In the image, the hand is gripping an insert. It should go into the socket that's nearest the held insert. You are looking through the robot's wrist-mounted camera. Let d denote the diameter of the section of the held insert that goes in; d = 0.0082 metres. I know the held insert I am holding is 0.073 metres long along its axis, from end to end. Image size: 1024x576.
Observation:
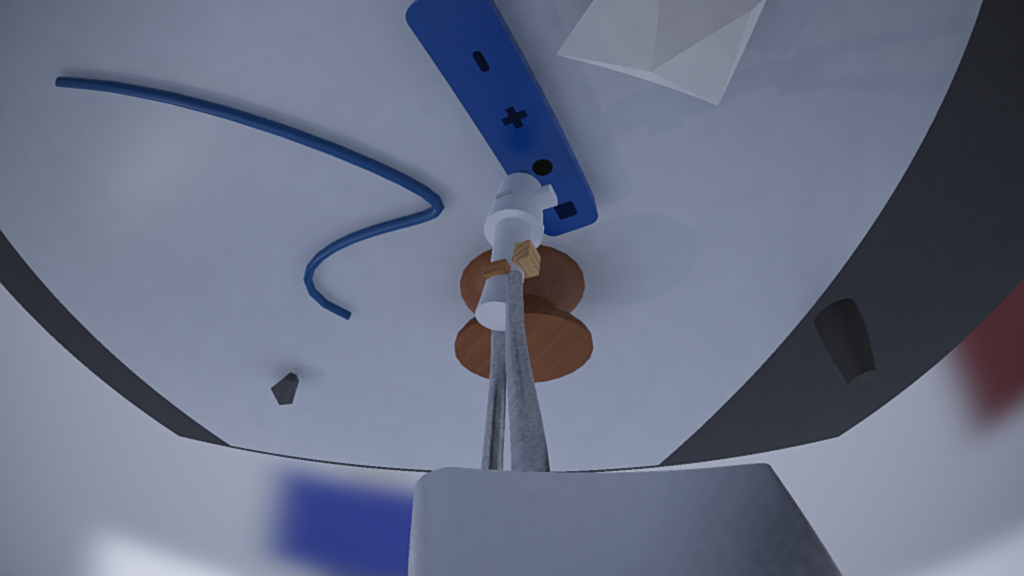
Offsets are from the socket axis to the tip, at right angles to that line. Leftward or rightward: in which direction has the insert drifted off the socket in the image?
Leftward
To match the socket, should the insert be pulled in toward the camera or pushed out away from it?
Pushed out
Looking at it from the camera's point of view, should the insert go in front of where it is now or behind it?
behind
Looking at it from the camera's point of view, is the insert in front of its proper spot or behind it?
front
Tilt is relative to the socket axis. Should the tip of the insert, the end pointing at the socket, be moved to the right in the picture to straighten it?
No
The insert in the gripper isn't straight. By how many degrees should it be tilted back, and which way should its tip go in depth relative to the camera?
3°, tip toward the camera
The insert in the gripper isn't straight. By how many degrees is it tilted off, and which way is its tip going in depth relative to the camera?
3°, tip away from the camera
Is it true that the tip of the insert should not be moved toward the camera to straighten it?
No
